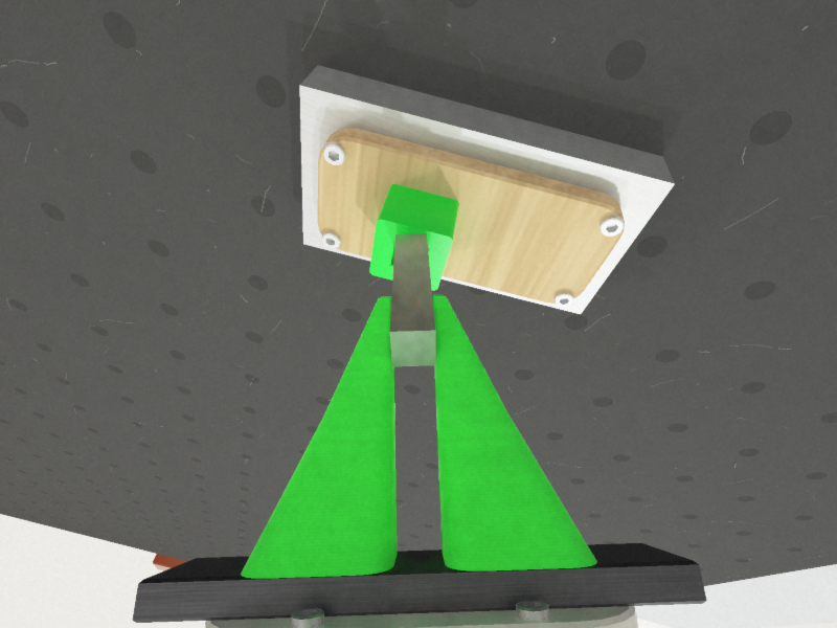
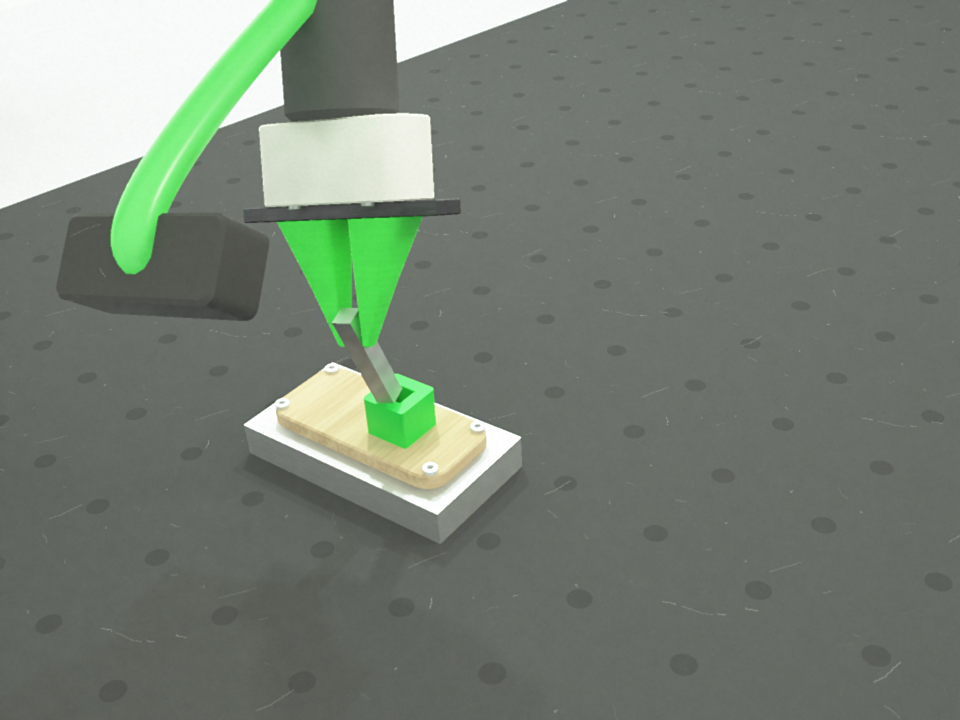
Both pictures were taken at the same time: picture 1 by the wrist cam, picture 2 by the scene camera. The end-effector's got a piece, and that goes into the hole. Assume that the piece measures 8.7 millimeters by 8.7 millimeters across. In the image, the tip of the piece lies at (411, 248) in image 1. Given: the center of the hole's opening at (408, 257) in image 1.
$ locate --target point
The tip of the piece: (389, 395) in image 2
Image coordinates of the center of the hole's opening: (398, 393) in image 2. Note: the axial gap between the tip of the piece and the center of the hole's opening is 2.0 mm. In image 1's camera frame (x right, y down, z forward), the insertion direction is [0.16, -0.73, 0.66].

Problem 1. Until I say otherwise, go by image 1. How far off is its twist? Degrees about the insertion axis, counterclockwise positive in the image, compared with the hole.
+13.0

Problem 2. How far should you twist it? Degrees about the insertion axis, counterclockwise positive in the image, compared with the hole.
-13.0

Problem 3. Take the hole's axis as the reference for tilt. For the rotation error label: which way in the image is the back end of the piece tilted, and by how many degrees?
Right, 6.9°

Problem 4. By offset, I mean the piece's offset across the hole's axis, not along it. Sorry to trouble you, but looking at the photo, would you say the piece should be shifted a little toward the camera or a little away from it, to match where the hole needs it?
away

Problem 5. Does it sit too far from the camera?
No.

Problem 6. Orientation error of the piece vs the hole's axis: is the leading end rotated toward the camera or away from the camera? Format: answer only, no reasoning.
Away

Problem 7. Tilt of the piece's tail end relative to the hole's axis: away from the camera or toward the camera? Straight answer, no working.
Toward
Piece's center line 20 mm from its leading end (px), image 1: (412, 283)
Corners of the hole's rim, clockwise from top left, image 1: (394, 240), (428, 248), (421, 273), (390, 265)
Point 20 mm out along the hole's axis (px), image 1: (395, 305)
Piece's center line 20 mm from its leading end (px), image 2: (371, 362)
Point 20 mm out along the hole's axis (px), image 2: (393, 353)
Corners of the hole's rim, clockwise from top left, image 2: (381, 395), (396, 384), (414, 391), (399, 402)
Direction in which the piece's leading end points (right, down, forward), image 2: [0.32, 0.70, 0.64]
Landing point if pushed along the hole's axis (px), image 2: (389, 399)
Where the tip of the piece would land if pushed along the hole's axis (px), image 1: (412, 243)

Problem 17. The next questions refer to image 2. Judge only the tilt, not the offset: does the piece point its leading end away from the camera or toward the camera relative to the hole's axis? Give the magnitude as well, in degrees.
Away, 6.5 degrees

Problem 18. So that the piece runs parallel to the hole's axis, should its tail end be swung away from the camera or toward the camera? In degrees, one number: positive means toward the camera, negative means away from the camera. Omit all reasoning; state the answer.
-6.5
